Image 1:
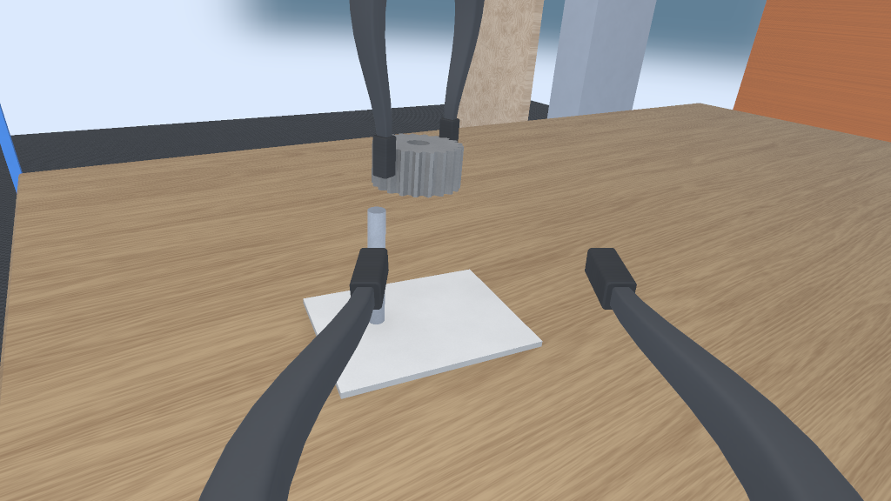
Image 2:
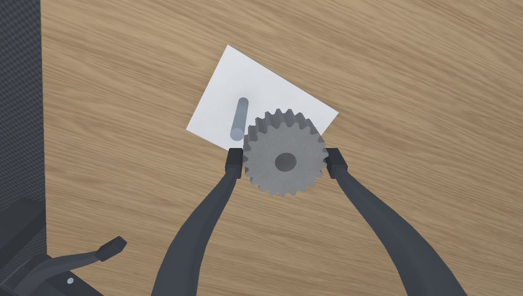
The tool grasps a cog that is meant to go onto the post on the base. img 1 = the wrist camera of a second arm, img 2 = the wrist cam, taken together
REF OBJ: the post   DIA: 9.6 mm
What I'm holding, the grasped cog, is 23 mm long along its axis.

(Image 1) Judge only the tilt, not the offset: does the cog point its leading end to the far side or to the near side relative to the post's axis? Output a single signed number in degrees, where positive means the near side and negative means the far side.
3
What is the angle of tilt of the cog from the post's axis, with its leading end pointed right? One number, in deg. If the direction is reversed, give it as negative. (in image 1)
-1
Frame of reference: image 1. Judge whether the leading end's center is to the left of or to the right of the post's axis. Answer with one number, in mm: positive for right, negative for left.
21.0
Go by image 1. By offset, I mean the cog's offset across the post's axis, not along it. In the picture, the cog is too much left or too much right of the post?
Too much right
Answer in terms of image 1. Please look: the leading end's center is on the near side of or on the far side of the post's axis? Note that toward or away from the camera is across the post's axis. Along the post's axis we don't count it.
Far side
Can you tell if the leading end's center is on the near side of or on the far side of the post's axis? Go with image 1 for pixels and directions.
Far side
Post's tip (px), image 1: [376, 210]
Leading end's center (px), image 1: [416, 183]
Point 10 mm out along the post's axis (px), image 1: [376, 192]
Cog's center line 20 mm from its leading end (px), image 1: [418, 148]
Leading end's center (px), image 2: [280, 144]
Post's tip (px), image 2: [237, 134]
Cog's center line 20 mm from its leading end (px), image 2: [284, 159]
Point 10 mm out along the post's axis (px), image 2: [235, 141]
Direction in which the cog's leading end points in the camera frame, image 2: [-0.05, -0.45, 0.89]
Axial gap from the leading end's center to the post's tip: 7.9 mm
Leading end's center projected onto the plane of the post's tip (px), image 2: [280, 139]
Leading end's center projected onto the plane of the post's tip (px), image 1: [415, 197]
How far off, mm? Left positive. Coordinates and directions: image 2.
-29.4 mm
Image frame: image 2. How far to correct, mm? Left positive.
29.4 mm
